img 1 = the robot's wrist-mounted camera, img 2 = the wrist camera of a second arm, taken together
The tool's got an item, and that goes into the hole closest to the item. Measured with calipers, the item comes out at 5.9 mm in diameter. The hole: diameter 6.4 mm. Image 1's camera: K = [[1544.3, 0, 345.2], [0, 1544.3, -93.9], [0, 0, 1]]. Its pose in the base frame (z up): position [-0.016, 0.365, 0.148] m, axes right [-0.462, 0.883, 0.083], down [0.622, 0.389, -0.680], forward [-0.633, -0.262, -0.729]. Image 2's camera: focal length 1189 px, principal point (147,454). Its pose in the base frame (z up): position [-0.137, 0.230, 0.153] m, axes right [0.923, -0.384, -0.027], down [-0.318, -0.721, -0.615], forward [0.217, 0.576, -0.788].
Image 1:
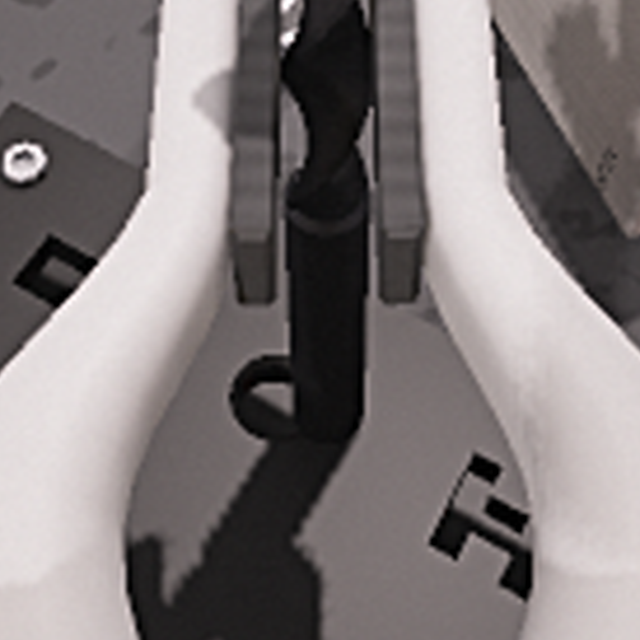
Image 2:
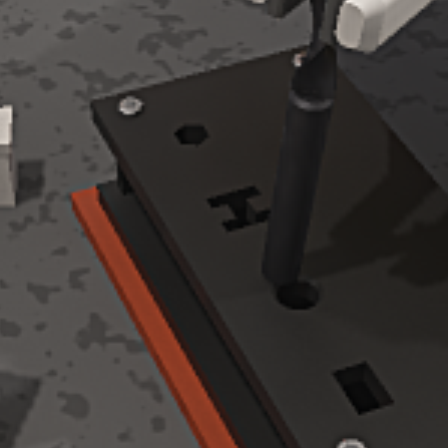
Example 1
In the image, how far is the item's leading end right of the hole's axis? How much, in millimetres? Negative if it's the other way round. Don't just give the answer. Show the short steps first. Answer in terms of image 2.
Leading end at (280,273), hole at (298,292)
Gap along the axis ≈ 0.3 mm
Pushed straight in, it lands at (279,274)
Its miss has a component of 19.7 px left
Scale that way ≈ 6.63 px/mm
Offset = 19.7 / 6.63 = 3.0 mm
Final answer: -3.0

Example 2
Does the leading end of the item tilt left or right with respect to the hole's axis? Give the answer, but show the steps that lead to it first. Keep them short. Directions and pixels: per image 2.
Leading end at (280,273)
30 mm back along its center line: (308,113)
If it were straight, that would be at (293,106)
The difference has a component of 15.2 px right
At about 7.6 px/mm, that's 15.2 / 7.6 = 2.0 mm
Its back end leans asin(2.0 / 30) = 4° that way, so its leading end points left
Final answer: Left

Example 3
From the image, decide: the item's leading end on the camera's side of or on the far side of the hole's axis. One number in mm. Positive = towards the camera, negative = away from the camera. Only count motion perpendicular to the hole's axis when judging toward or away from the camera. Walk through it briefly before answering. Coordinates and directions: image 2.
Image 2: leading end at (280,273), hole at (298,292)
Image 1: leading end at (328,412), hole at (276,397)
Let g be the gap along the axis, d the offset away from image 2's camera, and s the offset to the right in image 2
s ≈ -3.0 mm
In image 2 it looks 2.6 mm out along the axis: 0.72 g + 0.7 d + 0.01 s = 2.6
In image 1 it looks -0.8 mm out along the axis: 0.43 g - 0.73 d - 0.53 s = -0.8
Solving: g = 0.3 mm, d = 3.4 mm
Final answer: -3.4

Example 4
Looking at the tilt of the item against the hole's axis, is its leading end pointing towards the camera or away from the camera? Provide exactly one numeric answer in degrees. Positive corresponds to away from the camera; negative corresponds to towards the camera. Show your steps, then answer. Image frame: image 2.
Leading end at (280,273)
30 mm back along its center line: (308,113)
If it were straight, that would be at (293,106)
The difference has a component of 5.5 px towards the camera
At about 4.61 px/mm, that's 5.5 / 4.61 = 1.2 mm
Its back end leans asin(1.2 / 30) = 2° that way, so its leading end points away from the camera
Final answer: +2
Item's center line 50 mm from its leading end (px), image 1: (325,39)
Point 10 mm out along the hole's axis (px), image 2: (303,241)
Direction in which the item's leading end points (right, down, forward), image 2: [-0.03, 0.58, 0.82]
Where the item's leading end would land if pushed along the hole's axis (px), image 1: (328,414)

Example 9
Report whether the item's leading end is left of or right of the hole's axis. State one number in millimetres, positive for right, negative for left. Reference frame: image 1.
+4.5

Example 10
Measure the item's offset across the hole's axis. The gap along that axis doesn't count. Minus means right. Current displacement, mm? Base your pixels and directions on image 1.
-4.5 mm
